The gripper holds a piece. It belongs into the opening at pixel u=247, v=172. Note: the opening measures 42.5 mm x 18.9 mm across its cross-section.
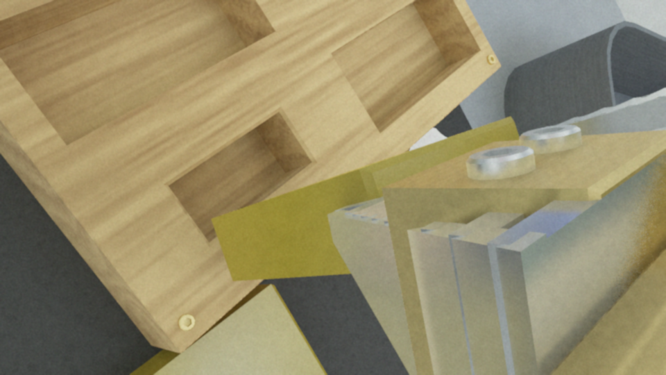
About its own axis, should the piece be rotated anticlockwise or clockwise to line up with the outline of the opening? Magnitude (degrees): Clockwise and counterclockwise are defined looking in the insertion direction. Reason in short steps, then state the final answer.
Across its leading end, its midline runs from (277,200) to (294,249)
Matched to the opening, that would run from (271,203) to (300,245)
So it's rolled about 17° clockwise
=> anticlockwise, 17 degrees

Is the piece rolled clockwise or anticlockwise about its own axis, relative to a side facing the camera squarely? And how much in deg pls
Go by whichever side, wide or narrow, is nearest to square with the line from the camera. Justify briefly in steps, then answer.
Across its leading end, its midline runs from (277,200) to (294,249)
Square to the camera, that would run from (280,199) to (291,250)
So it's rolled about 7° anticlockwise
=> anticlockwise, 7 degrees

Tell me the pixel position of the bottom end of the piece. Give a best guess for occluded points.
(286,224)

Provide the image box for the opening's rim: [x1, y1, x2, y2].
[169, 110, 313, 242]

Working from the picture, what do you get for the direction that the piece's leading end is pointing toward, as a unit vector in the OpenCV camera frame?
[-0.55, 0.17, 0.81]

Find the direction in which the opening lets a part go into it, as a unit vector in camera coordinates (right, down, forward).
[-0.55, 0.17, 0.81]

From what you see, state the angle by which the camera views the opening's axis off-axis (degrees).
27 degrees

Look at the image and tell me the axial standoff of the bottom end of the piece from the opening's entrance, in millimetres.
12.9 mm

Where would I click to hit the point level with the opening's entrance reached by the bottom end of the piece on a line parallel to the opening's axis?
(264,229)

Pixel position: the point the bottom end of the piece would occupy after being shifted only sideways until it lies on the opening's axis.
(267,163)
